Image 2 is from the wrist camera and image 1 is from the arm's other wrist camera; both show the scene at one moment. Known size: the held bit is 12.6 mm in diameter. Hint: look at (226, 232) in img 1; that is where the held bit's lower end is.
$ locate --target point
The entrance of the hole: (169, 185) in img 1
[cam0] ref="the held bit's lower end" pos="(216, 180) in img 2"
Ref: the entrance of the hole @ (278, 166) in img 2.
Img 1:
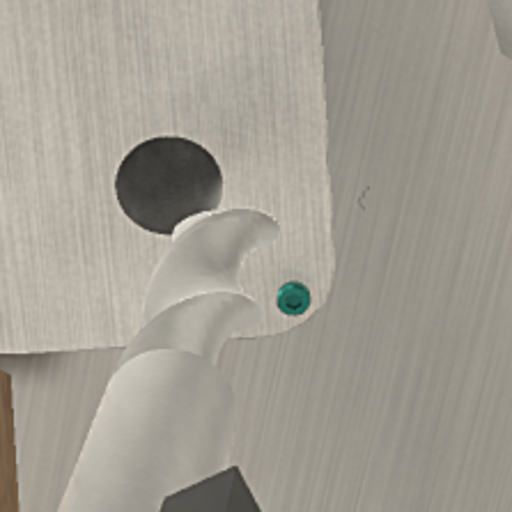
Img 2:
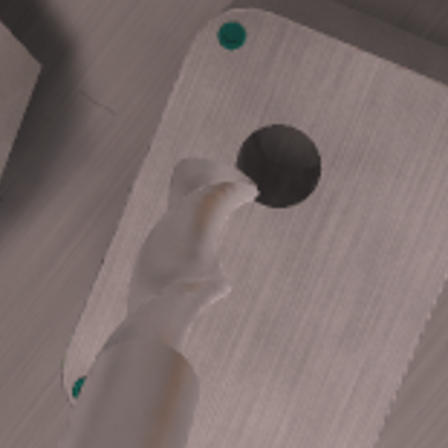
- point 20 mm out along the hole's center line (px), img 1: (165, 253)
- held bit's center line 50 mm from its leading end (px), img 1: (182, 371)
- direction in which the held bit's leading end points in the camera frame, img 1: [0.00, -0.24, 0.97]
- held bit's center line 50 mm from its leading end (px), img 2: (160, 341)
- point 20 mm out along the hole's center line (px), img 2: (263, 195)
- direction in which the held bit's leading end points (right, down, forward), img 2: [-0.02, -0.27, 0.96]
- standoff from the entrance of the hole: 17.6 mm
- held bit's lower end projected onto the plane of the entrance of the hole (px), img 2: (233, 155)
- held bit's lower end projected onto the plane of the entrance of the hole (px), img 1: (226, 173)

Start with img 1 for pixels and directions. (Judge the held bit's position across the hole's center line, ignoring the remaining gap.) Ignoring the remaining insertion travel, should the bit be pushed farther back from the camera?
Yes.

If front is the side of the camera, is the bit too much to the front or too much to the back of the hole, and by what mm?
Too much to the front, 1.8 mm.

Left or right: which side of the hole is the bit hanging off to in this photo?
right

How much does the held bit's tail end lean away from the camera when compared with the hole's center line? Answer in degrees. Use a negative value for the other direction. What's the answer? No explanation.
-8

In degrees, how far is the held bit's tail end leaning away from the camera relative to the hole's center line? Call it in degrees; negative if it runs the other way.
-8

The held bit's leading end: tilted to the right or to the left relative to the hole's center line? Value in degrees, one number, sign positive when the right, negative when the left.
5

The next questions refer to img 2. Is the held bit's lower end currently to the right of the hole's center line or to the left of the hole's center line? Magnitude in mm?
left, 6.9 mm

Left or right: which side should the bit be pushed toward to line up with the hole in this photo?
right
